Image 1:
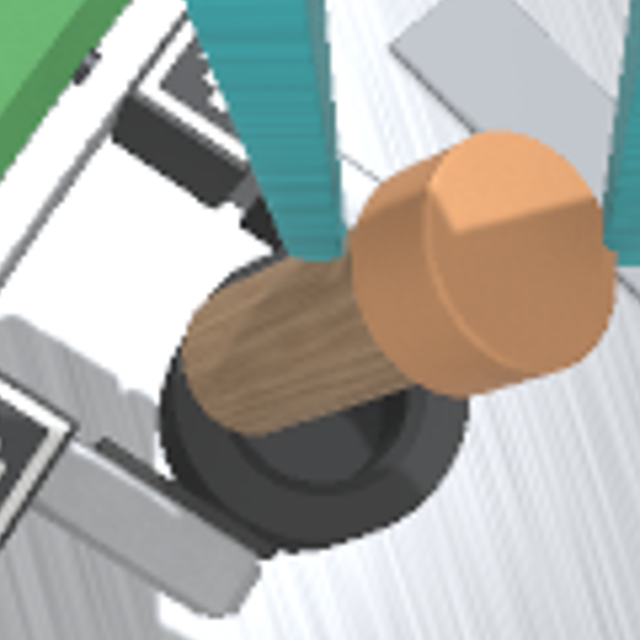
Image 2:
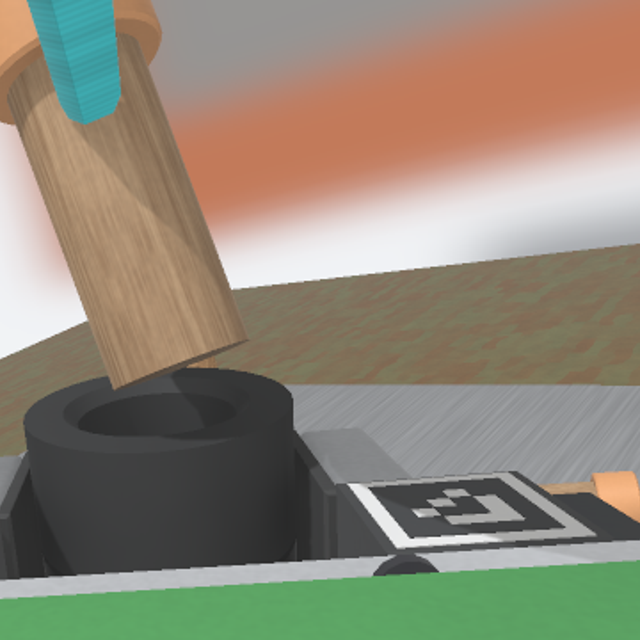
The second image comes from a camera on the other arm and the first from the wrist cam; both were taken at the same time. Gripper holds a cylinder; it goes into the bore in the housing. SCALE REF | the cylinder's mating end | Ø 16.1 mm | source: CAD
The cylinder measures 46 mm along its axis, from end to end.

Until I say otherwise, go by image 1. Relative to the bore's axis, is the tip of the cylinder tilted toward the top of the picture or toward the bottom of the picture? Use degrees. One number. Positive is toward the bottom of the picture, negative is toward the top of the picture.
4
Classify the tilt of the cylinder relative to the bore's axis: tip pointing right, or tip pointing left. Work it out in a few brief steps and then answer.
Tip at [248, 360]
30 mm back along its center line: [415, 293]
If it were straight, that would be at [291, 303]
The difference has a component of 129.2 px right
At about 10.86 px/mm, that's 129.2 / 10.86 = 11.9 mm
Its back end leans asin(11.9 / 30) = 23° that way, so its tip points left
Final answer: left
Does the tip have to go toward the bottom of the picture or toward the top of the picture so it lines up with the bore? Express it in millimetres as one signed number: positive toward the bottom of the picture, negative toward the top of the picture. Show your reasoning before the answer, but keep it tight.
Tip at [248, 360], bore at [323, 391]
Gap along the axis ≈ 7.1 mm
Pushed straight in, it lands at [240, 371]
Its miss has a component of 16.9 px toward the top of the picture
Scale that way ≈ 8.91 px/mm
Offset = 16.9 / 8.91 = 1.9 mm
Final answer: 1.9
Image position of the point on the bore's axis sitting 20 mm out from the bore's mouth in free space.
[358, 360]
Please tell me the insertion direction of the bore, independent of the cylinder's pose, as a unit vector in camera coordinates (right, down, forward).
[-0.27, 0.06, 0.96]
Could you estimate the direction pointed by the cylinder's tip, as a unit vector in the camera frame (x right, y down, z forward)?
[-0.63, 0.12, 0.77]
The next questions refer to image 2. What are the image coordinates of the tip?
[180, 365]
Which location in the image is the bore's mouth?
[154, 403]
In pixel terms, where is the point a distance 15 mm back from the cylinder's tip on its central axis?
[134, 240]
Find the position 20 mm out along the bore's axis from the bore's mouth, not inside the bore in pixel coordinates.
[141, 243]
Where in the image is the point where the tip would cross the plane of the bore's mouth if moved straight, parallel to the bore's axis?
[185, 425]
